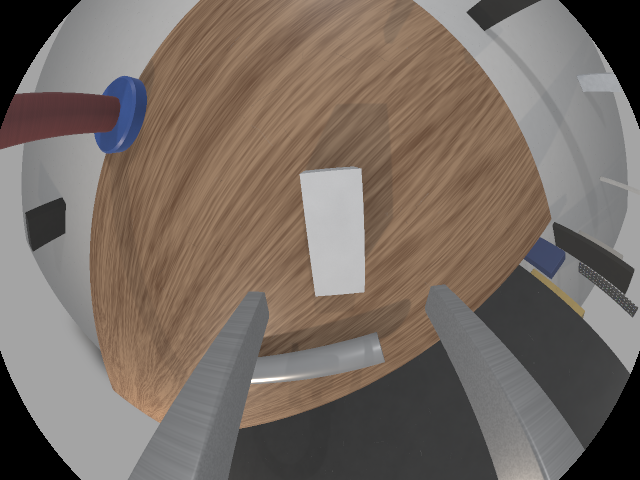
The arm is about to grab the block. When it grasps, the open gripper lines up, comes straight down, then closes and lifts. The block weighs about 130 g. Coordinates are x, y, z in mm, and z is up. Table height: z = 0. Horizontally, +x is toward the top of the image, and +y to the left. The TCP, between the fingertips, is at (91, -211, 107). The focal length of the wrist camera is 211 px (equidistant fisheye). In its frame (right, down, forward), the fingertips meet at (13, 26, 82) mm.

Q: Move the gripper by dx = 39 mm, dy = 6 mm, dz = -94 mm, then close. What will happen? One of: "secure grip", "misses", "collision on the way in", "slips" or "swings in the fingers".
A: secure grip

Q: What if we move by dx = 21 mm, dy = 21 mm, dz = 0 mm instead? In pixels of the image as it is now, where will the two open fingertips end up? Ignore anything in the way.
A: (210, 256) and (390, 253)

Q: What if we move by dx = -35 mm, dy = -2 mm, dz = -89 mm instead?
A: (298, 270) and (378, 268)
